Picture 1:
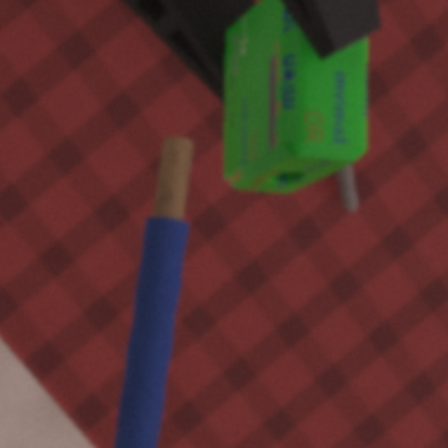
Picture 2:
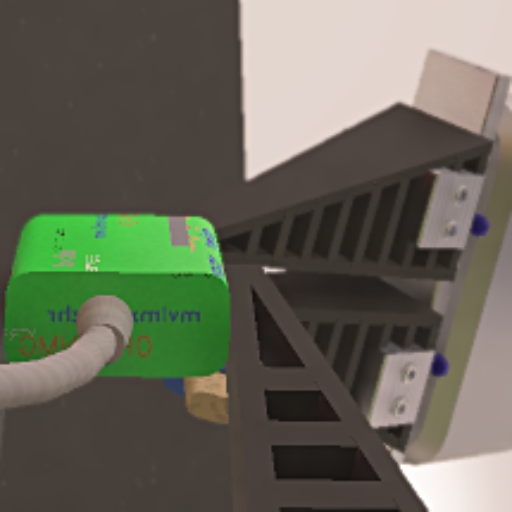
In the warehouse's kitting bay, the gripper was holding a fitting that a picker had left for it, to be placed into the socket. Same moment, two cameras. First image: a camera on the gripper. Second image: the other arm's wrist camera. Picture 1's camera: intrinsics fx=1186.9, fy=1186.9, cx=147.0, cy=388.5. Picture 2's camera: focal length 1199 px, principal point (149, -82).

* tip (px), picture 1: (177, 144)
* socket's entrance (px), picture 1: (287, 178)
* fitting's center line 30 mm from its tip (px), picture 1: (143, 384)
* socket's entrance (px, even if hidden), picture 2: (107, 255)
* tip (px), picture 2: (212, 407)
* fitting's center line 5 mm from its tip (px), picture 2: (210, 395)
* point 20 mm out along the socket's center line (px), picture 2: (109, 211)
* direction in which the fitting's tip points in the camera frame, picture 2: [0.02, -0.07, -1.00]
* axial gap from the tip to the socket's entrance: 0 mm
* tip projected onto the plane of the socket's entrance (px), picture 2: (212, 409)
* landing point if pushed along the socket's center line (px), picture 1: (178, 140)

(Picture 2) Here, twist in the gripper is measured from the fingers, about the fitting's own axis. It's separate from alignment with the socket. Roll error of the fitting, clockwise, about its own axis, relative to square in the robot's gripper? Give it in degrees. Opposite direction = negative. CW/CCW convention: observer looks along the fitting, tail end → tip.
0

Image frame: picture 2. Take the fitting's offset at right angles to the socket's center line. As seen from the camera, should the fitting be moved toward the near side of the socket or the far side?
near

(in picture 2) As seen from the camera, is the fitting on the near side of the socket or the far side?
far

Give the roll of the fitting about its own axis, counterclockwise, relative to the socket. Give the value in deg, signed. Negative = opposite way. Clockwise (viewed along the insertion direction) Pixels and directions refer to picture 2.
15

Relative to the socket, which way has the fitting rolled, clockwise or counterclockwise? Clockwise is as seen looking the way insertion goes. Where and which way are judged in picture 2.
counterclockwise

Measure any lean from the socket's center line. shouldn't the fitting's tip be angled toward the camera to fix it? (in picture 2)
no

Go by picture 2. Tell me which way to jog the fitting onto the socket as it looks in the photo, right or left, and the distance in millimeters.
Left, 13 millimeters

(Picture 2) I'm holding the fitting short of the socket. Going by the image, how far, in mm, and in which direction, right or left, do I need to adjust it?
13 mm, left
